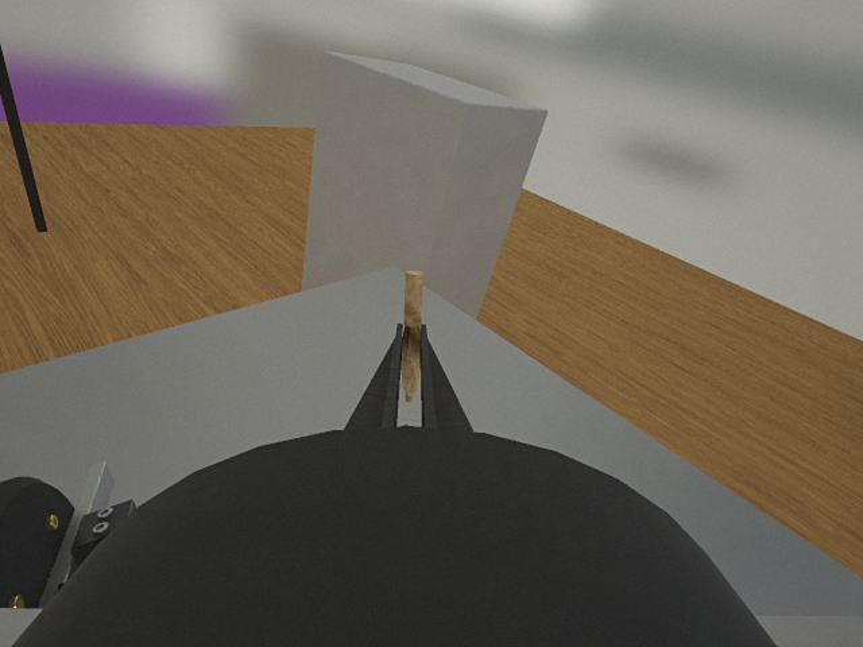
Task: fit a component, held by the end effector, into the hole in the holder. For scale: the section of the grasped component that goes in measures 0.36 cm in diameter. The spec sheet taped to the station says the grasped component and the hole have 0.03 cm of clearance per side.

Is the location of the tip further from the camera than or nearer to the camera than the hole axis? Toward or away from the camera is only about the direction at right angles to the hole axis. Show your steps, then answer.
Tip at (409, 400), hole at (405, 427)
Gap along the axis ≈ 11.2 mm
Pushed straight in, it lands at (408, 424)
Its miss has a component of 3.8 px further from the camera
Scale that way ≈ 1.29 px/mm
Offset = 3.8 / 1.29 = 2.9 mm
Final answer: further
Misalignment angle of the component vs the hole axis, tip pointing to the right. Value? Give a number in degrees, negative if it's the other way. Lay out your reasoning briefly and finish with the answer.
Tip at (409, 400)
50 mm back along its center line: (414, 283)
If it were straight, that would be at (411, 283)
The difference has a component of 2.2 px to the right
At about 2.62 px/mm, that's 2.2 / 2.62 = 0.8 mm
Its rear end leans asin(0.8 / 50) = 1° that way, so its tip points to the left
Final answer: -1
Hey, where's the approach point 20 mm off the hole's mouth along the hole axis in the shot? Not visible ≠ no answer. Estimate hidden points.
(406, 384)
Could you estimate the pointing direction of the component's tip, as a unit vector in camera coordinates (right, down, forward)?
[-0.05, 0.95, 0.31]
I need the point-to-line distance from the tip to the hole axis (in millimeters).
3.2 mm
